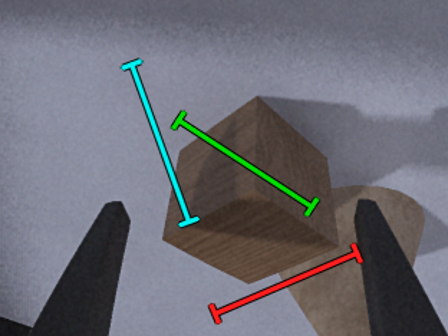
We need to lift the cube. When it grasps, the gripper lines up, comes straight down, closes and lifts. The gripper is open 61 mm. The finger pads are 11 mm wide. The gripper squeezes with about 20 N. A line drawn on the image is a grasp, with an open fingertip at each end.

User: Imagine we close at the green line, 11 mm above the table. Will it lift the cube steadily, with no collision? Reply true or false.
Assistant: true
